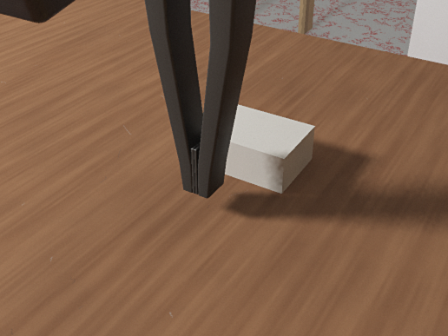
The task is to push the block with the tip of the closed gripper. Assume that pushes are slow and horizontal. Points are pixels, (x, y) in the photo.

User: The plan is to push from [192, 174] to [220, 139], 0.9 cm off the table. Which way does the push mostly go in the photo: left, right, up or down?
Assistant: up

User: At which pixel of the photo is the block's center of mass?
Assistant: [250, 144]

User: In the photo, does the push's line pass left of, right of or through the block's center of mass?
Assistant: Left of it

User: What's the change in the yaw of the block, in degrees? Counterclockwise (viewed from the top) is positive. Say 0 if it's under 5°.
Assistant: -31
